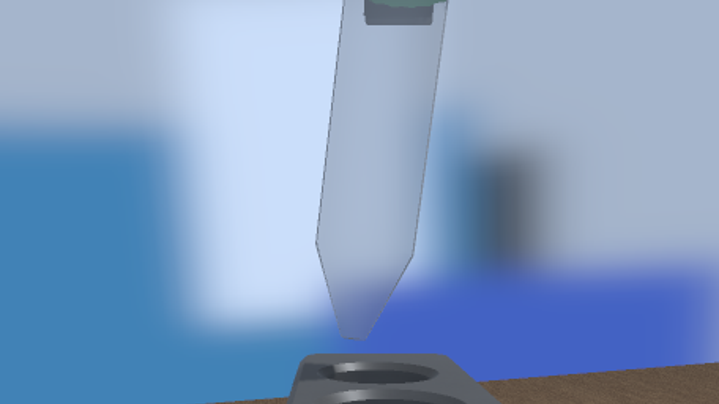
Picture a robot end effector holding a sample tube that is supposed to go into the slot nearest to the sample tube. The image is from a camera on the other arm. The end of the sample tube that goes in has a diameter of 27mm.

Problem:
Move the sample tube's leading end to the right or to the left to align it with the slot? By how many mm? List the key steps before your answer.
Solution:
Tip at (353, 338), slot at (377, 371)
Gap along the axis ≈ 8.7 mm
Pushed straight in, it lands at (353, 369)
Its miss has a component of 24.6 px to the left
Scale that way ≈ 3.6 px/mm
Offset = 24.6 / 3.6 = 6.8 mm
Answer: right, 6.8 mm
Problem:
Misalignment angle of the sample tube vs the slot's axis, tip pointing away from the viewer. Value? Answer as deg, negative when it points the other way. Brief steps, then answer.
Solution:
If it were straight, the sample tube would be seen about 83° from end-on
It's seen about 86° from end-on
Its rear end leans 86 - 83 = 3° away from the viewer, so its tip points toward the viewer
Answer: -3
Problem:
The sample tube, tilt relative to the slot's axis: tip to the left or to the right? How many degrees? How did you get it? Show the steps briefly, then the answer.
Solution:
Tip at (353, 338)
50 mm back along its center line: (376, 152)
If it were straight, that would be at (354, 148)
The difference has a component of 22.3 px to the right
At about 3.79 px/mm, that's 22.3 / 3.79 = 5.9 mm
Its rear end leans asin(5.9 / 50) = 7° that way, so its tip points to the left
Answer: left, 7°
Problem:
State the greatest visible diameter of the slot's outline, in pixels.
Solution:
107 px
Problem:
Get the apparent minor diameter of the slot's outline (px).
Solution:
19 px
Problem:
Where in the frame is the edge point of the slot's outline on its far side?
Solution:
(376, 363)
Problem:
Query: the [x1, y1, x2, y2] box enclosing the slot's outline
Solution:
[324, 363, 431, 382]
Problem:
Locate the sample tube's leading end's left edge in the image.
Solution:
(341, 337)
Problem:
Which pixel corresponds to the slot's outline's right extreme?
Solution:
(431, 372)
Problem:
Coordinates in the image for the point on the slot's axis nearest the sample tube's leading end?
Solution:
(378, 340)
